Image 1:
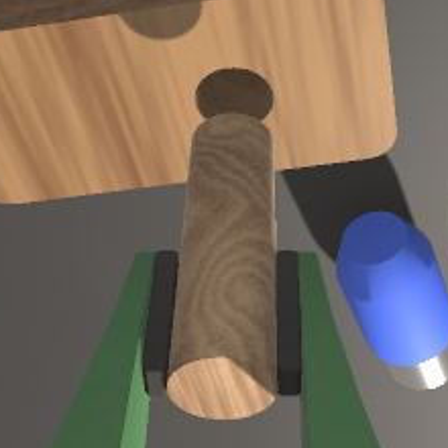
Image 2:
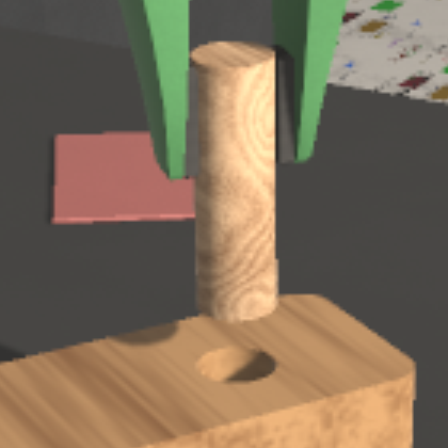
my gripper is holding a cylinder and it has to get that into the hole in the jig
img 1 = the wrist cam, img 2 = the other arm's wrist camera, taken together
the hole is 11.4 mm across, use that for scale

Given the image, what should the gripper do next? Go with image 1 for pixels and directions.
It's lined up and straight, so slide it straight in.
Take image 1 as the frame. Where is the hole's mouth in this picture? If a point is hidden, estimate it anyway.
[234, 99]
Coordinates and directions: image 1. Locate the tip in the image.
[232, 144]
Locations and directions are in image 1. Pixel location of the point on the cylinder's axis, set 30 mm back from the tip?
[224, 335]
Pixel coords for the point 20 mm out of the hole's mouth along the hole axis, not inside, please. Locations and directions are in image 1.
[230, 201]
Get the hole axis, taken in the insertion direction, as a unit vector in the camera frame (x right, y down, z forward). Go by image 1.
[-0.01, -0.62, 0.79]
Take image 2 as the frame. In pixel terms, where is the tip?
[236, 304]
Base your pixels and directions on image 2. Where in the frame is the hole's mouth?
[236, 364]
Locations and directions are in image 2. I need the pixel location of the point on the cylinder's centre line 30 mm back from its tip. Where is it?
[233, 100]
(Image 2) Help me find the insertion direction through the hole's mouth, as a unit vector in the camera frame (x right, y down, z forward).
[0.02, 0.88, 0.47]
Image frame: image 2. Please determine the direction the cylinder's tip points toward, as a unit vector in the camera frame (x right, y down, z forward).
[0.03, 0.88, 0.47]
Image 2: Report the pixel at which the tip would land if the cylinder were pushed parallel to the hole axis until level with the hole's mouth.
[236, 364]
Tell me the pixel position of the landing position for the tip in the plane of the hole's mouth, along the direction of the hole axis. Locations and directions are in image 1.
[234, 99]
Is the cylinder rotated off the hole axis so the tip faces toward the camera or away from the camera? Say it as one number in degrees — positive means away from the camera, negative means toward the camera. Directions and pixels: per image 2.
0
